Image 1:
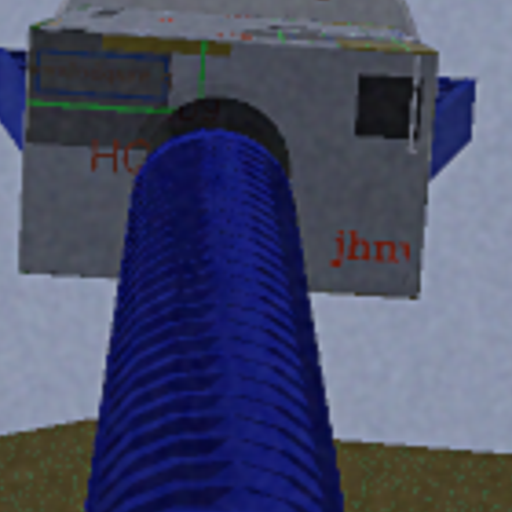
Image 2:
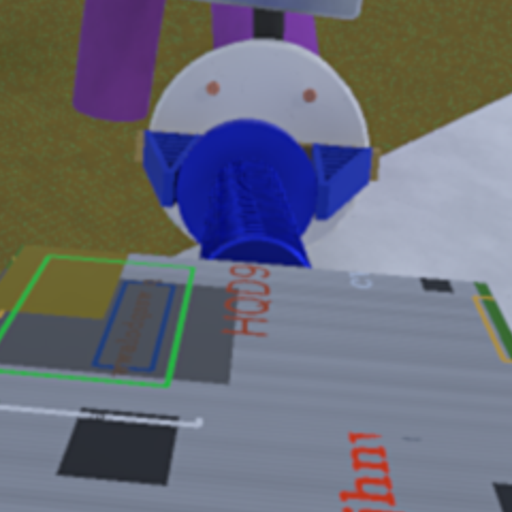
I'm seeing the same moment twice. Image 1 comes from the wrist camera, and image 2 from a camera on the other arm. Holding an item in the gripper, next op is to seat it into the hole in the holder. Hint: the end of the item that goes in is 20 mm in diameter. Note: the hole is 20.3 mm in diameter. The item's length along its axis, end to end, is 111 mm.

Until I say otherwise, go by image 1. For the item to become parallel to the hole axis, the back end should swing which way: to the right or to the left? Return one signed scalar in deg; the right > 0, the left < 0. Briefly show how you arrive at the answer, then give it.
Leading end at [211, 204]
50 mm back along its center line: [213, 411]
If it were straight, that would be at [197, 307]
The difference has a component of 15.7 px to the right
At about 11.63 px/mm, that's 15.7 / 11.63 = 1.3 mm
Its back end leans asin(1.3 / 50) = 1° that way, so its leading end points to the left
Answer: -1

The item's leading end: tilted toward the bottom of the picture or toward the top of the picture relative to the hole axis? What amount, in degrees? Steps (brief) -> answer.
Leading end at [211, 204]
50 mm back along its center line: [213, 411]
If it were straight, that would be at [197, 307]
The difference has a component of 106.8 px toward the bottom of the picture
At about 11.29 px/mm, that's 106.8 / 11.29 = 9.5 mm
Its back end leans asin(9.5 / 50) = 11° that way, so its leading end points toward the top of the picture
Answer: 11° up
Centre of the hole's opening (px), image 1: [217, 171]
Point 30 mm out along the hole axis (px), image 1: [211, 211]
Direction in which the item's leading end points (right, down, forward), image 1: [-0.01, -0.32, 0.95]
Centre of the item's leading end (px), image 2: [256, 296]
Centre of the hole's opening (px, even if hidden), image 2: [249, 393]
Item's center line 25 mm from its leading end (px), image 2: [252, 257]
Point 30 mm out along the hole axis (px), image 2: [256, 286]
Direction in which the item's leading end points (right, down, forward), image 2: [-0.02, 0.12, -0.99]
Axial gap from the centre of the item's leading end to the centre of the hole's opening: 26.2 mm
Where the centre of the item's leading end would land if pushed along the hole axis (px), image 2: [251, 392]
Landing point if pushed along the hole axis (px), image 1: [216, 171]
